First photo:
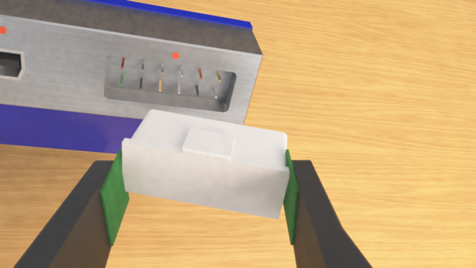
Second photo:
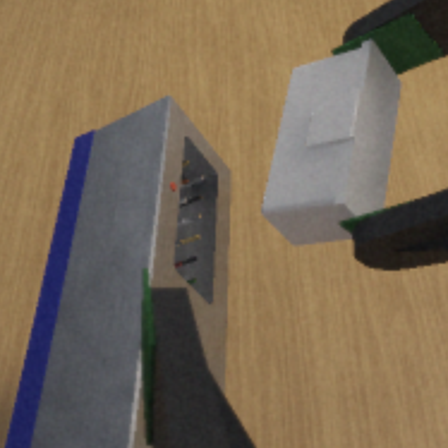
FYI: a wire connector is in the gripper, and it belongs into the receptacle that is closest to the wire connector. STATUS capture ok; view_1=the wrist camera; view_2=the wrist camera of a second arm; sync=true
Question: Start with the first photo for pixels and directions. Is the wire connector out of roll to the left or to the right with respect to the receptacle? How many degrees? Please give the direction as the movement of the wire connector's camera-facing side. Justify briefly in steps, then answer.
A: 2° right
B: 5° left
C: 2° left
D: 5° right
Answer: Across its leading end, its midline runs from x=148, y=130 to x=283, y=154
Matched to the receptacle, that would run from x=148, y=124 to x=281, y=159
So it's rolled about 5° to the left
Final answer: B
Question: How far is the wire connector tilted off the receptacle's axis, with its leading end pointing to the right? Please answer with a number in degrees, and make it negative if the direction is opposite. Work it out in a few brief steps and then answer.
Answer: Leading end at x=215, y=142
10 mm back along its center line: x=209, y=162
If it were straight, that would be at x=219, y=164
The difference has a component of 9.7 px to the left
At about 3.79 px/mm, that's 9.7 / 3.79 = 2.6 mm
Its tail end leans asin(2.6 / 10) = 15° that way, so its leading end points to the right
Final answer: +15
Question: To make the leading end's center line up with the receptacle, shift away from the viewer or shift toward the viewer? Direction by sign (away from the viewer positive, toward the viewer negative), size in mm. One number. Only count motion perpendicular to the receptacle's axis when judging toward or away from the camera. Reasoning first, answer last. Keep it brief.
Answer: The first photo: leading end at x=215, y=142, receptacle at x=171, y=85
The second photo: leading end at x=293, y=155, receptacle at x=198, y=216
Let g be the gap along the axis, d the offset away from the first photo's camera, and s the offset to the right in the first photo
s ≈ 11.4 mm
In the first photo it looks 16.0 mm out along the axis: 0.48 g + 0.87 d - 0.08 s = 16.0
In the second photo it looks 24.1 mm out along the axis: 0.91 g + 0.34 d + 0.23 s = 24.1
Solving: g = 20.6 mm, d = 8.1 mm
Final answer: -8.1
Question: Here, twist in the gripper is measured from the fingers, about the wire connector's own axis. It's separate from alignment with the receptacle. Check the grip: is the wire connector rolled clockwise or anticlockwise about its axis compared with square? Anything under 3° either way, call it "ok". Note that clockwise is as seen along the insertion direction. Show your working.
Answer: Across its leading end, its midline runs from x=148, y=130 to x=283, y=154
Square in the fingers, that would run from x=148, y=137 to x=284, y=147
So it's rolled about 7° clockwise
Final answer: Clockwise
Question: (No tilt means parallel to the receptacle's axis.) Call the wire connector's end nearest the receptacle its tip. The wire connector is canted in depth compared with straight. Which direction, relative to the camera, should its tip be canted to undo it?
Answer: Toward the camera
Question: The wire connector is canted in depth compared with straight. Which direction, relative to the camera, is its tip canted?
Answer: Away from the camera
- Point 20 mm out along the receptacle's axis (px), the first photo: x=171, y=121
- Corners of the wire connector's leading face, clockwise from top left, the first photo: x=148, y=108, x=288, y=132, x=278, y=174, x=147, y=151
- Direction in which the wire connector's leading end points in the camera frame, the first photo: [0.12, -0.51, 0.85]
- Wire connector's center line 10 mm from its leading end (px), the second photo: x=335, y=146
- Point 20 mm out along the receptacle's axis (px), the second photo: x=281, y=183
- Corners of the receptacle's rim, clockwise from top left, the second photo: x=185, y=133, x=218, y=173, x=212, y=307, x=173, y=267
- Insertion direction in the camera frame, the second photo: [-0.80, 0.31, 0.51]
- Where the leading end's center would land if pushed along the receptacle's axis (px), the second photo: x=212, y=187
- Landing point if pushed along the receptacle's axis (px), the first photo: x=209, y=104
